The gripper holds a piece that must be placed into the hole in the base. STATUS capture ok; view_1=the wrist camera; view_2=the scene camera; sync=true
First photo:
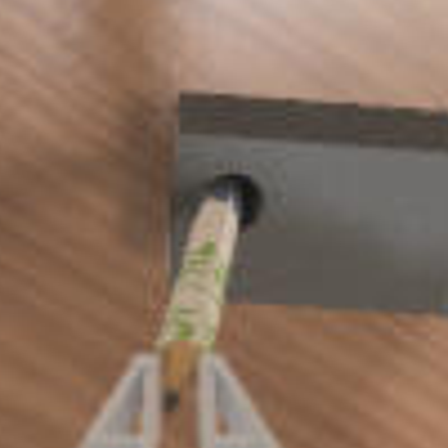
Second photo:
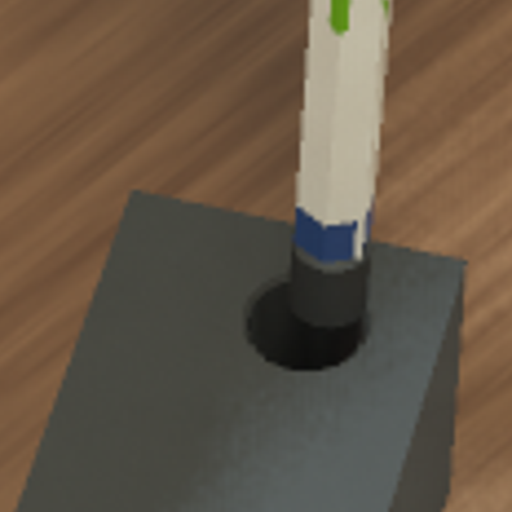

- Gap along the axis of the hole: 0 mm

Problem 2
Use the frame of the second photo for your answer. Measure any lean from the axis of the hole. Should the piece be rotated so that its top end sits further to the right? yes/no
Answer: no

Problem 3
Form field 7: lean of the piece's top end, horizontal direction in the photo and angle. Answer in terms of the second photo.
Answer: Right, 2°
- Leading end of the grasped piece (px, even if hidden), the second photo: [327, 305]
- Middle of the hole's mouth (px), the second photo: [306, 321]
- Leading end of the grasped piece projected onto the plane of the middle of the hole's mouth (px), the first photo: [223, 195]

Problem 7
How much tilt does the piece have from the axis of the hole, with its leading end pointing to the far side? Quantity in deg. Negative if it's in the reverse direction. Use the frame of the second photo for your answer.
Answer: -6
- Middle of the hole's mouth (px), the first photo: [233, 203]
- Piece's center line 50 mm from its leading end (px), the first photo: [203, 273]
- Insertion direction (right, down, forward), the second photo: [0.01, 0.55, 0.84]
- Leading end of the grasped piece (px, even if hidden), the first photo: [223, 195]
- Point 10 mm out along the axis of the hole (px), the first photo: [235, 217]
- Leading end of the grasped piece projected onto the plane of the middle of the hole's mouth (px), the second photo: [327, 308]
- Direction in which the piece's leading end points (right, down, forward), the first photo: [0.10, -0.34, 0.94]

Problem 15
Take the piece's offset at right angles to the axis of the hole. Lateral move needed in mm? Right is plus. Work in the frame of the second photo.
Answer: -2 mm

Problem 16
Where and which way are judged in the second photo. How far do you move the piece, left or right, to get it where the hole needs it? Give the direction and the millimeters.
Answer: 2 mm left
